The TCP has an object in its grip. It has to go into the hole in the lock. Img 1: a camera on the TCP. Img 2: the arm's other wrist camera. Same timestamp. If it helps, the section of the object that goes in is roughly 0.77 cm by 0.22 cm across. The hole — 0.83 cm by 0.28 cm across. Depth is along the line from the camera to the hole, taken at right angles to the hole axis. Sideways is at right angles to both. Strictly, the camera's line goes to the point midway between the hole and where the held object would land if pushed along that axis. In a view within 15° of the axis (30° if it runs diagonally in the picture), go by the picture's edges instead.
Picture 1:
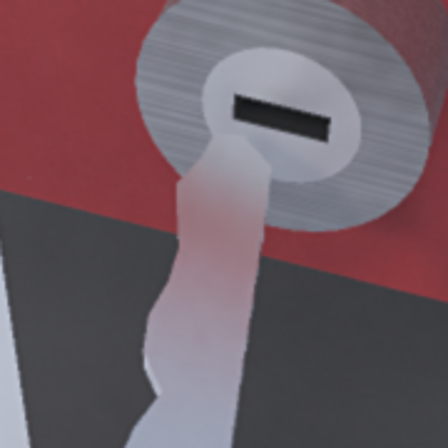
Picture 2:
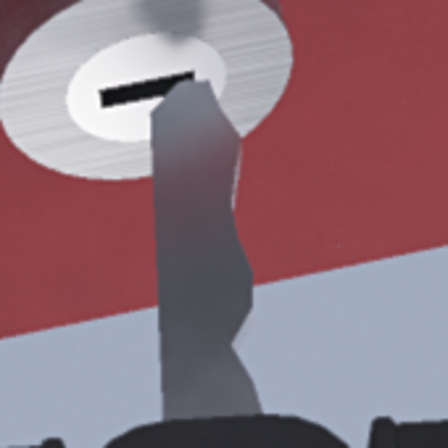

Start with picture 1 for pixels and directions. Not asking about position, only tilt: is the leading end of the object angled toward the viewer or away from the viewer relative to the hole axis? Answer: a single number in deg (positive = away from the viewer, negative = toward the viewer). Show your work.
If it were straight, the object would be seen about 43° from end-on
It's seen about 47° from end-on
Its rear end leans 47 - 43 = 4° away from the viewer, so its leading end points toward the viewer
Answer: -4

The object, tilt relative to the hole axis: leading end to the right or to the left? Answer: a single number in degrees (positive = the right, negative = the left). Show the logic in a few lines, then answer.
Leading end at x=229, y=143
20 mm back along its center line: x=194, y=338
If it were straight, that would be at x=150, y=313
The difference has a component of 50.4 px to the right
At about 13.81 px/mm, that's 50.4 / 13.81 = 3.6 mm
Its rear end leans asin(3.6 / 20) = 10° that way, so its leading end points to the left
Answer: -10

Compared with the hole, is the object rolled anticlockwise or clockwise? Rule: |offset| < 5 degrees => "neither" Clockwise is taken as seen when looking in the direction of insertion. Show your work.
Across its leading end, its midline runs from x=215, y=141 to x=242, y=145
Matched to the hole, that would run from x=215, y=141 to x=242, y=145
So it's rolled about 0°
Answer: neither

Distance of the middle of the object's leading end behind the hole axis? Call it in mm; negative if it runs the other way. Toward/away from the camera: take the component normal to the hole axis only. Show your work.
Picture 1: leading end at x=229, y=143, hole at x=281, y=118
Picture 2: leading end at x=195, y=89, hole at x=147, y=89
Let g be the gap along the axis, d the offset away from picture 1's camera, and s the offset to the right in picture 1
s ≈ -3.1 mm
In picture 1 it looks 3.7 mm out along the axis: 0.65 g + 0.76 d + 0.02 s = 3.7
In picture 2 it looks 1.0 mm out along the axis: 0.8 g - 0.57 d - 0.2 s = 1.0
Solving: g = 2.5 mm, d = 2.8 mm
Answer: 2.8

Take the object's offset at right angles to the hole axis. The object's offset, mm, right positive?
-3.1 mm
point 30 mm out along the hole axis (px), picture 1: x=166, y=388
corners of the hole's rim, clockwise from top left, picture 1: x=234, y=92, x=331, y=117, x=327, y=143, x=232, y=119
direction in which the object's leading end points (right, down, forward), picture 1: [0.05, -0.83, 0.56]
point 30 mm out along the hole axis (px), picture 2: x=225, y=406
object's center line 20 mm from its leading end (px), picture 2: x=208, y=291
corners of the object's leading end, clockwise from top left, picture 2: x=180, y=81, x=209, y=79, x=210, y=98, x=182, y=100
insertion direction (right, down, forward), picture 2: [-0.22, -0.92, 0.32]
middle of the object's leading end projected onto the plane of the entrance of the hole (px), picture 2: x=189, y=66
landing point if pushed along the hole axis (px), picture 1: x=237, y=125
